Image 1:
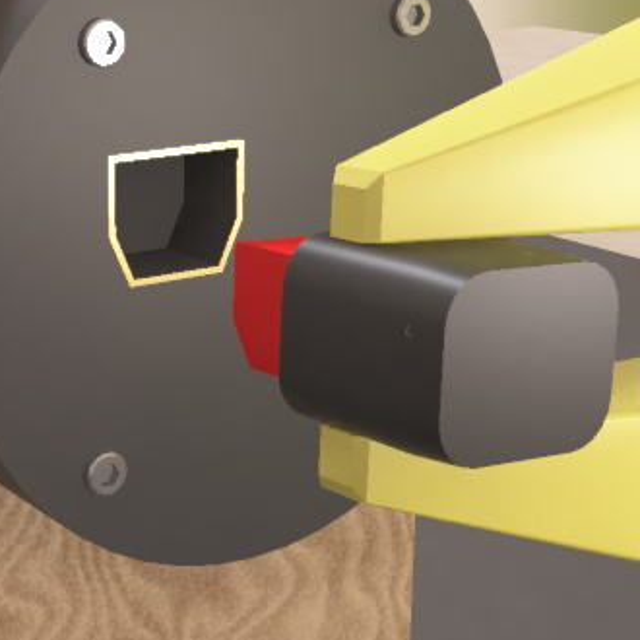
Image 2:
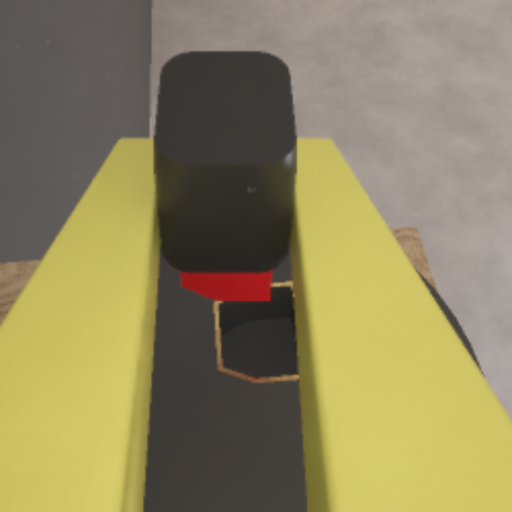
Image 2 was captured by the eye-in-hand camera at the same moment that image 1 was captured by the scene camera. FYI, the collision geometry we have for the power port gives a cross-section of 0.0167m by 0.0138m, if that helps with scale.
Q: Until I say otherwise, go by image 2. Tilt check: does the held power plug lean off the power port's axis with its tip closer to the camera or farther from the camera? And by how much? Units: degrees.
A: 0°
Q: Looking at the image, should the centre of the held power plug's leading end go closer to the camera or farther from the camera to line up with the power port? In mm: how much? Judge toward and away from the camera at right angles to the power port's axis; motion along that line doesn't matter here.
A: 0.5 mm closer
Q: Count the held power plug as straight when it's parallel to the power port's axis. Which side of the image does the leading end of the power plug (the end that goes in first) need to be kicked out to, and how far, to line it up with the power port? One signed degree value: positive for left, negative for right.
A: -3°
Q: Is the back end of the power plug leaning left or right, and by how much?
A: Right, 3°
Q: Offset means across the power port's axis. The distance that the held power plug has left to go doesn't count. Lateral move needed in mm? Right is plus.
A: 4.8 mm
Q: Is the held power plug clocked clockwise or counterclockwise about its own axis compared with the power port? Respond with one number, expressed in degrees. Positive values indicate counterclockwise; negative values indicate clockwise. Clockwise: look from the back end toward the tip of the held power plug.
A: -4
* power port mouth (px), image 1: x=177, y=214
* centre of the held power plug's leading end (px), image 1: x=295, y=299
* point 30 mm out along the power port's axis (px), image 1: x=345, y=268
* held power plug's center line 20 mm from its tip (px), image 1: x=427, y=335
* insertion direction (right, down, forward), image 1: [-0.48, -0.23, 0.85]
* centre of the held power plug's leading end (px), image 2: x=225, y=254
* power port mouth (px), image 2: x=259, y=331
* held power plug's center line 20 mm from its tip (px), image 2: x=225, y=171
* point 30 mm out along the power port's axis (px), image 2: x=254, y=227
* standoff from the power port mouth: 22.8 mm
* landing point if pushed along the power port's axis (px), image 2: x=232, y=330
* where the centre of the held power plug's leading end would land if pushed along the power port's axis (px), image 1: x=172, y=255
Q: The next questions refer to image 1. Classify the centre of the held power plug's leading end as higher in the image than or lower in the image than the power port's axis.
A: lower
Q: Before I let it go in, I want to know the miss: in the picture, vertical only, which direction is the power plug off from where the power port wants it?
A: Down
